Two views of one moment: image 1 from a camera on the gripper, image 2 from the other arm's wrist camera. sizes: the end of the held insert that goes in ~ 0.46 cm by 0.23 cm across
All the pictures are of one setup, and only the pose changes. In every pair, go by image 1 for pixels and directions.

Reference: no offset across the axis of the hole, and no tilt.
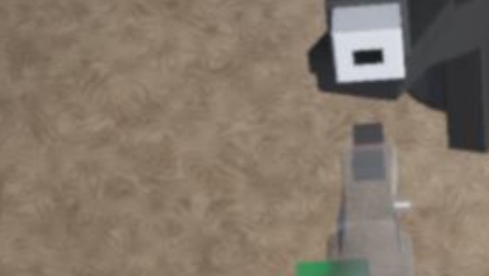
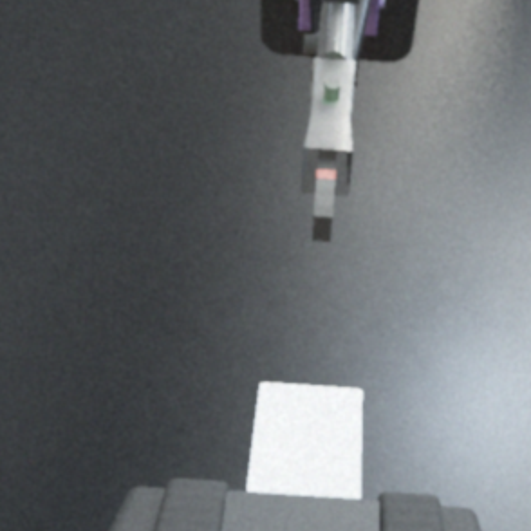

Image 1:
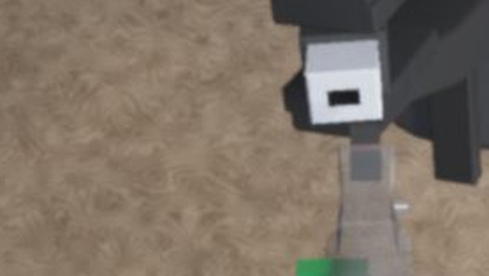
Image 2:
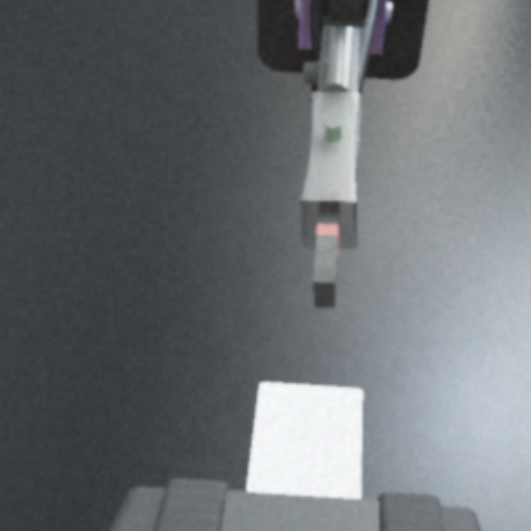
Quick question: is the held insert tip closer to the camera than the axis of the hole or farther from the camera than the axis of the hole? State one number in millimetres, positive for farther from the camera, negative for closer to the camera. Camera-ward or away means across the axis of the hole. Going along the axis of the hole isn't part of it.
-1.1
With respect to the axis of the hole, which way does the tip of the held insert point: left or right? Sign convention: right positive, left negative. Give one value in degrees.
-0.7
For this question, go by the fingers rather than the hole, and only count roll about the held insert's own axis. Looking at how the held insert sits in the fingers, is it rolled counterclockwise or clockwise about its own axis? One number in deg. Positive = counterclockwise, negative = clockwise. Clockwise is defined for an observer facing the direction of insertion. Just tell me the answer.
-3.9
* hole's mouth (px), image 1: (343, 97)
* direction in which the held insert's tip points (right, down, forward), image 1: [0.00, -0.47, 0.88]

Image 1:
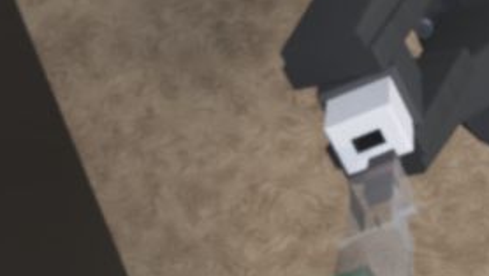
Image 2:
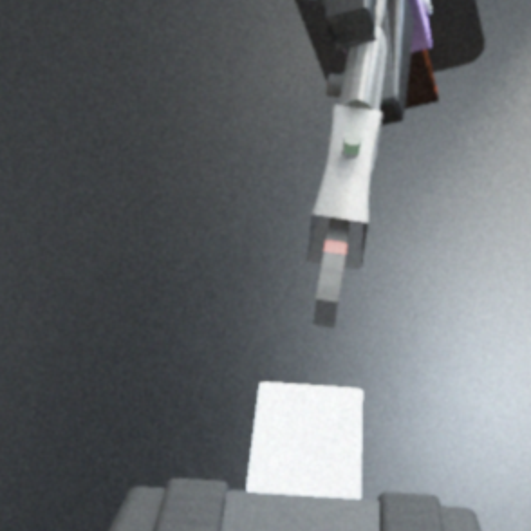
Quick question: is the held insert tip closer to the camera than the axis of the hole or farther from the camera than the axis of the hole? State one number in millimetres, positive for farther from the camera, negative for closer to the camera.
-2.3
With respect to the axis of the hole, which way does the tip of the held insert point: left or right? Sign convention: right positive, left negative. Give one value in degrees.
2.1
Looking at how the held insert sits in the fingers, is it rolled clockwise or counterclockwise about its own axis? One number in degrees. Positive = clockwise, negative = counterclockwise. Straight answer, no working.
-21.0
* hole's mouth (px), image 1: (368, 141)
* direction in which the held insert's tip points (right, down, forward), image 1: [0.07, -0.36, 0.93]

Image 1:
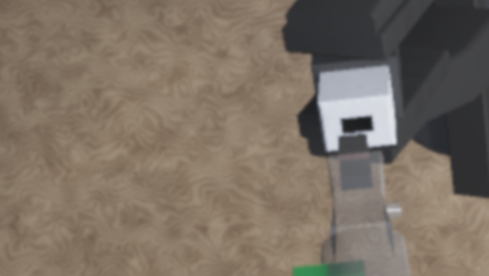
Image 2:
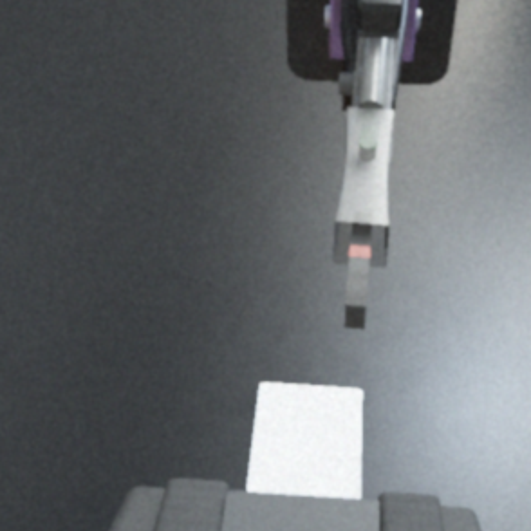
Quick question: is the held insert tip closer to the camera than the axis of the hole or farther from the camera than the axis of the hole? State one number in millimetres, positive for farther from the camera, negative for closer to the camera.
-4.2
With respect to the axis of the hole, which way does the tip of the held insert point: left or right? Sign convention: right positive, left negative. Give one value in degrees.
-3.1
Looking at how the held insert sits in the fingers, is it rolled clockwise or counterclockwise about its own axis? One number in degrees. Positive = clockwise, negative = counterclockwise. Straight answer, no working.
-0.1
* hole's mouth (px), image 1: (357, 124)
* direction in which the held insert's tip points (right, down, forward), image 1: [-0.04, -0.43, 0.90]
